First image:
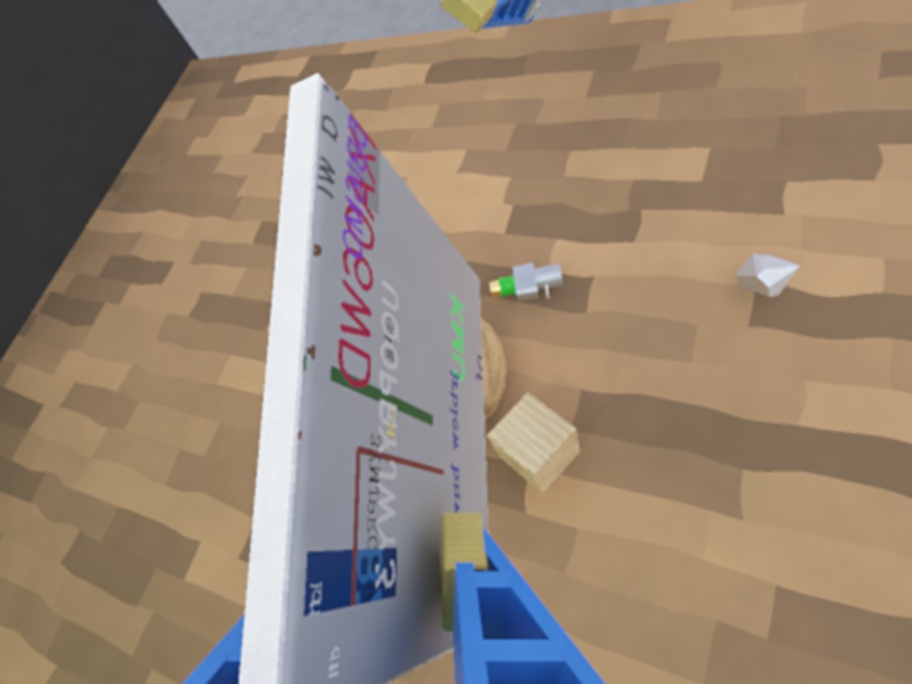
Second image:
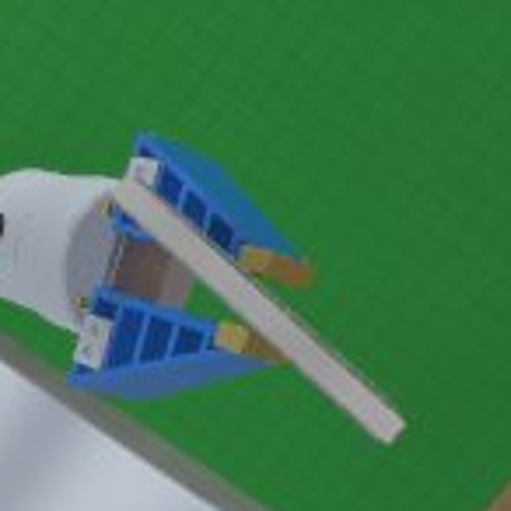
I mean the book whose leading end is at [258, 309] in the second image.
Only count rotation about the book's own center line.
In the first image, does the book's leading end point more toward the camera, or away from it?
away
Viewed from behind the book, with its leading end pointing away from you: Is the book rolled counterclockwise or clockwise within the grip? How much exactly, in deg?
counterclockwise, 25.9°
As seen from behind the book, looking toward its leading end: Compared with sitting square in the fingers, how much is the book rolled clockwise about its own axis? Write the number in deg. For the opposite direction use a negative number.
-25.9
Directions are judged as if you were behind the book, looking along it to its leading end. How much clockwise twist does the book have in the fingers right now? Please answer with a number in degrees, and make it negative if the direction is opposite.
-25.9
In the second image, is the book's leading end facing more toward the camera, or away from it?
toward
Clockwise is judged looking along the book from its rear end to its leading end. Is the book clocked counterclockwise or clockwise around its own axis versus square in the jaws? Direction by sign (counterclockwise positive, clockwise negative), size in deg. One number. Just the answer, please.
25.9
